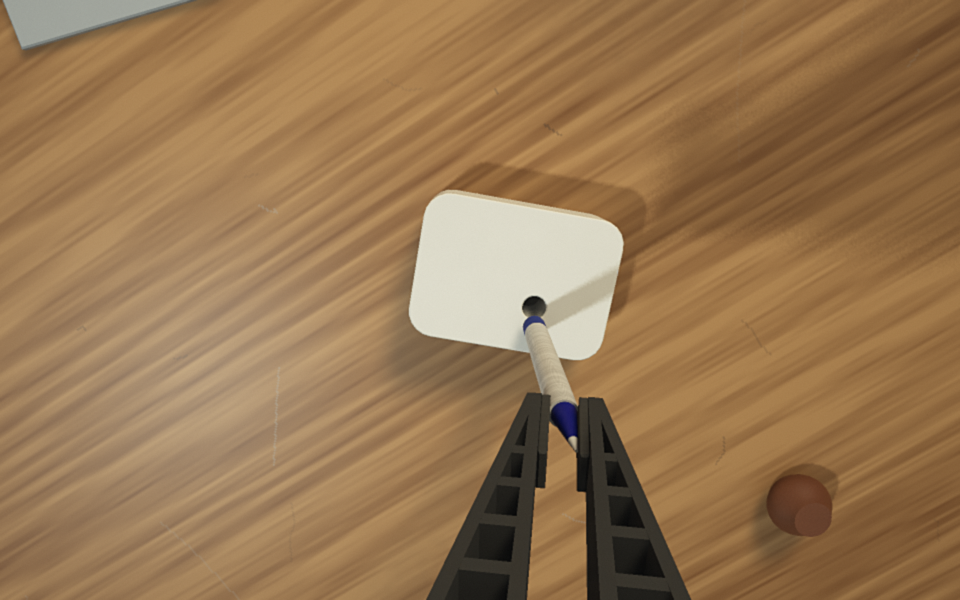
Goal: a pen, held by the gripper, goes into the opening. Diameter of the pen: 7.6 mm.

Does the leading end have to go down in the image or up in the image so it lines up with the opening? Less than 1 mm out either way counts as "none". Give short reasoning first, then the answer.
Leading end at (533, 325), opening at (534, 307)
Gap along the axis ≈ 1.7 mm
Pushed straight in, it lands at (533, 324)
Its miss has a component of 16.5 px down in the image
Scale that way ≈ 2.9 px/mm
Offset = 16.5 / 2.9 = 5.7 mm
Answer: Up
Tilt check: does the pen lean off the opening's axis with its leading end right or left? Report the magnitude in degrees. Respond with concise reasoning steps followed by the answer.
Leading end at (533, 325)
50 mm back along its center line: (553, 384)
If it were straight, that would be at (551, 372)
The difference has a component of 2.7 px right
At about 3.79 px/mm, that's 2.7 / 3.79 = 0.7 mm
Its tail end leans asin(0.7 / 50) = 1° that way, so its leading end points left
Answer: Left, 1 degree
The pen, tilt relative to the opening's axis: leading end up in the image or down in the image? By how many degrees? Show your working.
Leading end at (533, 325)
50 mm back along its center line: (553, 384)
If it were straight, that would be at (551, 372)
The difference has a component of 11.6 px down in the image
At about 3.62 px/mm, that's 11.6 / 3.62 = 3.2 mm
Its tail end leans asin(3.2 / 50) = 4° that way, so its leading end points up in the image
Answer: Up, 4 degrees
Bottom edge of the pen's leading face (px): (533, 333)
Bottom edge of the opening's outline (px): (534, 319)
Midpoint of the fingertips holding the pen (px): (563, 412)
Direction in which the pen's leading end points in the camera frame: [-0.03, -0.27, 0.96]
